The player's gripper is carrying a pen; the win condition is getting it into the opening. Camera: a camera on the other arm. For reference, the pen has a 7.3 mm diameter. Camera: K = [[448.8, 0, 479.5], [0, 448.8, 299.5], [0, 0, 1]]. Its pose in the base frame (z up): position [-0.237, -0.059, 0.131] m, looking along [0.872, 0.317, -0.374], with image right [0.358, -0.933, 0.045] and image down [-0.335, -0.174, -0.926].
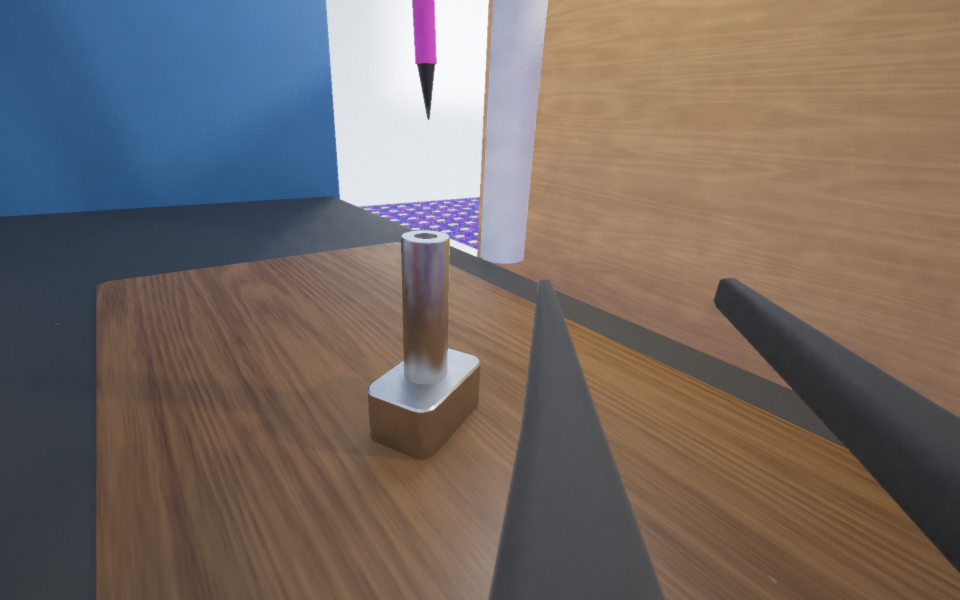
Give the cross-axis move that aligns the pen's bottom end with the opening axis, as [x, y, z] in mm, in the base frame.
[2.3, 2.3, 0.0]
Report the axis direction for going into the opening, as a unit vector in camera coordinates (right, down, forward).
[-0.05, 0.93, 0.37]
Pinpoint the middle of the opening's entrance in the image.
[425, 235]
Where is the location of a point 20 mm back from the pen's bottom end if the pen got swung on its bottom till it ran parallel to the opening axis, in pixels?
[428, 55]
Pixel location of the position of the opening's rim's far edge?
[425, 233]
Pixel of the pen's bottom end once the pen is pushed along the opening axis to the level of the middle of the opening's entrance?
[428, 237]
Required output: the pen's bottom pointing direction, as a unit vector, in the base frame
[0.04, -0.03, -1.00]
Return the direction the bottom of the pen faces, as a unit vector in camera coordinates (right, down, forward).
[0.00, 0.92, 0.40]
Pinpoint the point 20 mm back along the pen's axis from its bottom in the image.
[425, 55]
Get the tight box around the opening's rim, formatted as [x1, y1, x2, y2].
[413, 233, 437, 238]
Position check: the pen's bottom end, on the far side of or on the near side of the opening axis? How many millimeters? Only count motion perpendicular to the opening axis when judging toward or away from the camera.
3.1 mm to the near side
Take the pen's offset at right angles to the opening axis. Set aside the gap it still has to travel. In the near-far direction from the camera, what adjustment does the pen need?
Move it farther from the camera.
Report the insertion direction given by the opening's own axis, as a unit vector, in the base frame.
[0.00, 0.00, -1.00]
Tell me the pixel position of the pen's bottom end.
[428, 119]
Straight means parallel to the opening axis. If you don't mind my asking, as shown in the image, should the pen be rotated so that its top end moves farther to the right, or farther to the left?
Its top end should move 3° farther to the right.
